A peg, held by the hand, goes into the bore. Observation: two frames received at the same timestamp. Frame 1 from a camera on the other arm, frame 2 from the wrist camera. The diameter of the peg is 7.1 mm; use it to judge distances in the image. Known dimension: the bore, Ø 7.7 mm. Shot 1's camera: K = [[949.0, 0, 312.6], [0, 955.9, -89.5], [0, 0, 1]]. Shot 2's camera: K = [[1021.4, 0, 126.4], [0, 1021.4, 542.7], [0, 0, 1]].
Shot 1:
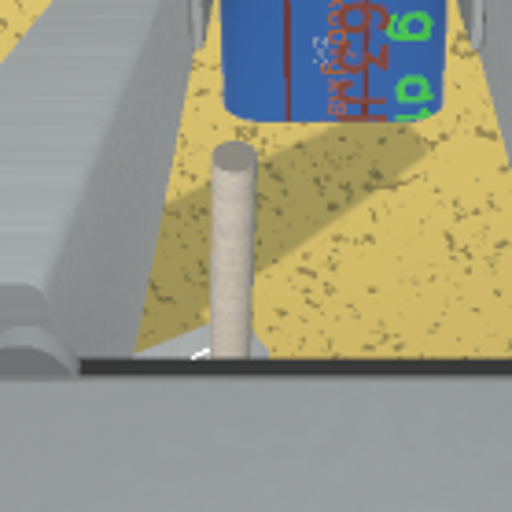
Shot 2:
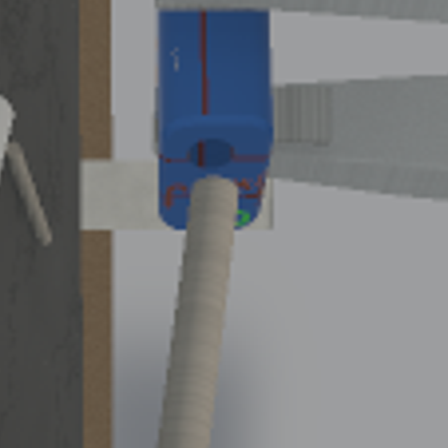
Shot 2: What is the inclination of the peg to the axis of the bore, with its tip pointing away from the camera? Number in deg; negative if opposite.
4
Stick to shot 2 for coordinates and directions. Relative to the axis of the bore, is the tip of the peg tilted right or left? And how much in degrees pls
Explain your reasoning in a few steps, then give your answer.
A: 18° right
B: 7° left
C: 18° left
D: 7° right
Tip at (215, 191)
30 mm back along its center line: (192, 372)
If it were straight, that would be at (220, 379)
The difference has a component of 27.5 px left
At about 7.08 px/mm, that's 27.5 / 7.08 = 3.9 mm
Its rear end leans asin(3.9 / 30) = 7° that way, so its tip points right
Final answer: D
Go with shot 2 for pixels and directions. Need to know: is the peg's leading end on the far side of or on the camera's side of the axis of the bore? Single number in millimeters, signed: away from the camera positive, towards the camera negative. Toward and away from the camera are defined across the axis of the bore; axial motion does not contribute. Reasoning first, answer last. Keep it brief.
Shot 2: tip at (215, 191), bore at (211, 154)
Shot 1: tip at (234, 156), bore at (280, 90)
Let g be the gap along the axis, d the offset away from shot 2's camera, and s the offset to the right in shot 2
s ≈ 0.5 mm
In shot 2 it looks 5.3 mm out along the axis: 0.82 g + 0.57 d = 5.3
In shot 1 it looks -7.2 mm across the axis (right is positive): 0.99 d - 0.11 s = -7.2
Solving: g = 11.5 mm, d = -7.2 mm
Final answer: -7.2
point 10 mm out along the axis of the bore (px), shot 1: (281, 148)
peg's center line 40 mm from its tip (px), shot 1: (230, 336)
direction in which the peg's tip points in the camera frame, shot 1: [0.05, -0.89, -0.45]
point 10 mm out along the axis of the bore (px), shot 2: (212, 210)
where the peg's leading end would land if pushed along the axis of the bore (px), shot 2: (213, 125)
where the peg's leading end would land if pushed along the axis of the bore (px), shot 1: (232, 90)
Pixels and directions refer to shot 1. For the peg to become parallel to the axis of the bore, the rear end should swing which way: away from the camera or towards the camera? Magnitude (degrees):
towards, 8°
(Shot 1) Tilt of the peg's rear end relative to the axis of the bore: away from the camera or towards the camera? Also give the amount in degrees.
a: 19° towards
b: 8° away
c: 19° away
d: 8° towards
b
